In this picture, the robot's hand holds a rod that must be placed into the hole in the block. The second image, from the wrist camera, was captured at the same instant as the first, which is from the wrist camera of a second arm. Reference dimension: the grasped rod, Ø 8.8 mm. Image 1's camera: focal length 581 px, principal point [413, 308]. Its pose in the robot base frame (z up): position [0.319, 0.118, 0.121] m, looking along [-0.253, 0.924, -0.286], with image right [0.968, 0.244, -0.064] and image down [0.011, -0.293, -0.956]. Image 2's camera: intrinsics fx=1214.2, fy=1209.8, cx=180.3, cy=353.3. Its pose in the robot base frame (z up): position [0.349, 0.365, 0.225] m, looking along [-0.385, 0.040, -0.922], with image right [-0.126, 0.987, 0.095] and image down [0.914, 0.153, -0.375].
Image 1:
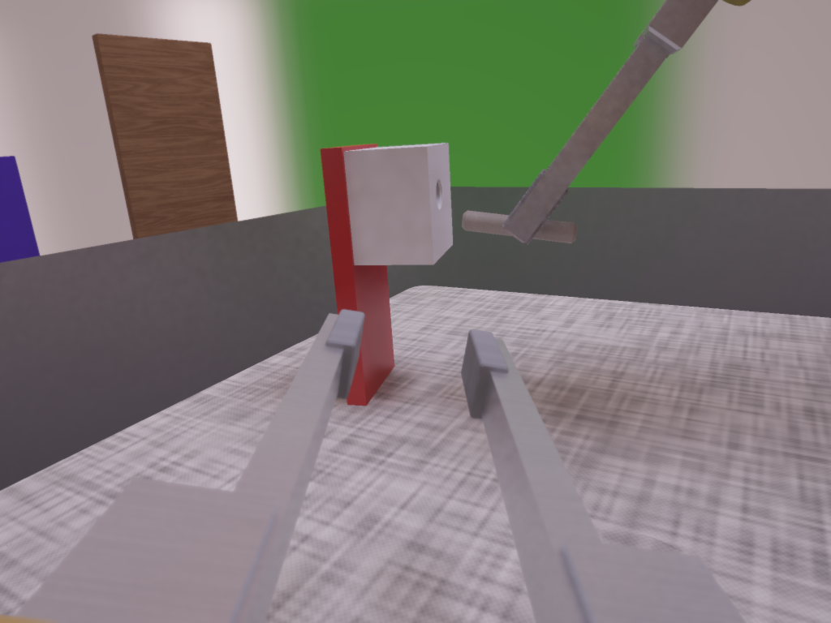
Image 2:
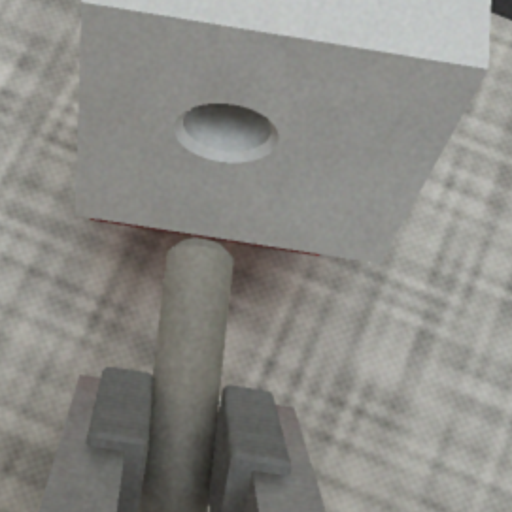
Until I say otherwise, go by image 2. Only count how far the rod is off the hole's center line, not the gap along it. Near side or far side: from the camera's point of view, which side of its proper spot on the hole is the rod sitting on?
Far side
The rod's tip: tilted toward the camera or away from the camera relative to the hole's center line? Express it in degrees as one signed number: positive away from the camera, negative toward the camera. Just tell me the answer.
-9
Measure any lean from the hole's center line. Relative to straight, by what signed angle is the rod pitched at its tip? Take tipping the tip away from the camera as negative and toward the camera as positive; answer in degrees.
+9°
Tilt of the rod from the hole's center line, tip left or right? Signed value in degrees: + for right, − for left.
-1
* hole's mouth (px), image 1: [439, 194]
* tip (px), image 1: [462, 220]
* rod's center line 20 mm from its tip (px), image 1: [508, 225]
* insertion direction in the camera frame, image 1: [-0.97, -0.01, 0.25]
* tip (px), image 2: [201, 246]
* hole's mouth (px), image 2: [226, 134]
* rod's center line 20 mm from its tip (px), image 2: [185, 393]
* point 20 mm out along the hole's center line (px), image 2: [207, 275]
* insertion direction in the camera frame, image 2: [0.13, -0.91, 0.38]
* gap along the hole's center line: 10.1 mm
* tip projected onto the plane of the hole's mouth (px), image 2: [210, 179]
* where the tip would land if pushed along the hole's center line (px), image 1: [440, 220]
